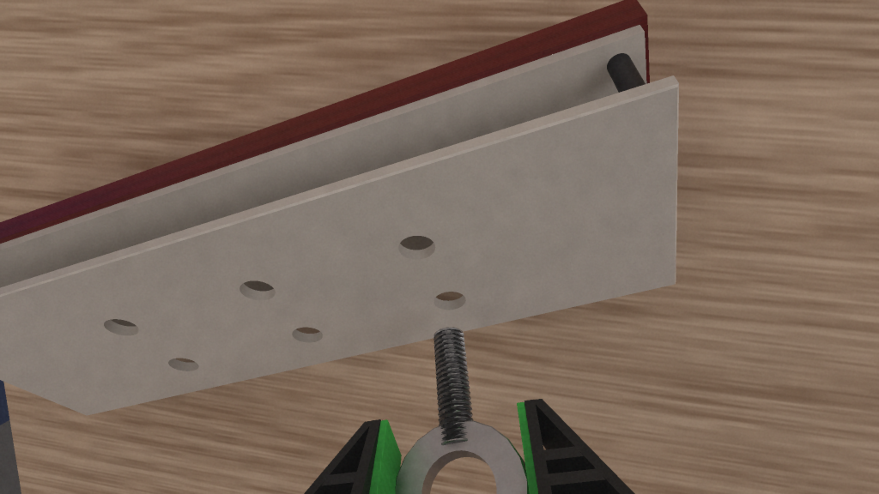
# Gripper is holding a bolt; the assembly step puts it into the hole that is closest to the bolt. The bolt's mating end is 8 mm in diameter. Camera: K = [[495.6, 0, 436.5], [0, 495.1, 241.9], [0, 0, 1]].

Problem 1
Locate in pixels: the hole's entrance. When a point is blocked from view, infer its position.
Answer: (449, 301)

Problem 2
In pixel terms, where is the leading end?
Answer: (448, 334)

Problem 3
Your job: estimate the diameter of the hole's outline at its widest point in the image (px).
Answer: 32

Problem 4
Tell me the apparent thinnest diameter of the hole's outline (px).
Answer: 18

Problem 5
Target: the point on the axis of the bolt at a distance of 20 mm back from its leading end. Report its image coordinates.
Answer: (455, 411)

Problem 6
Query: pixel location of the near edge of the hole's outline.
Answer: (449, 291)

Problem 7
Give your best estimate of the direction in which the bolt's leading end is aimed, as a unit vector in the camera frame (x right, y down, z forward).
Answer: [-0.06, -0.75, 0.65]

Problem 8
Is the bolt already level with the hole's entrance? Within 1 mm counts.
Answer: no

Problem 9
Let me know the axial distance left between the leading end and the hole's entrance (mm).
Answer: 11.7

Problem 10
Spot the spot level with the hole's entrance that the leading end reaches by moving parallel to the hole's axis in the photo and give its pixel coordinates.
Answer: (446, 296)

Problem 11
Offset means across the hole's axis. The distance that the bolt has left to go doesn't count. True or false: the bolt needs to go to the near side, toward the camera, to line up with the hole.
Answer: False

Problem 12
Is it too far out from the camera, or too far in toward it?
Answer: Too far in toward the camera, 2.3 mm.

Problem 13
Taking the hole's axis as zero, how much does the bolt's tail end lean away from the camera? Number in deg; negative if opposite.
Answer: 0
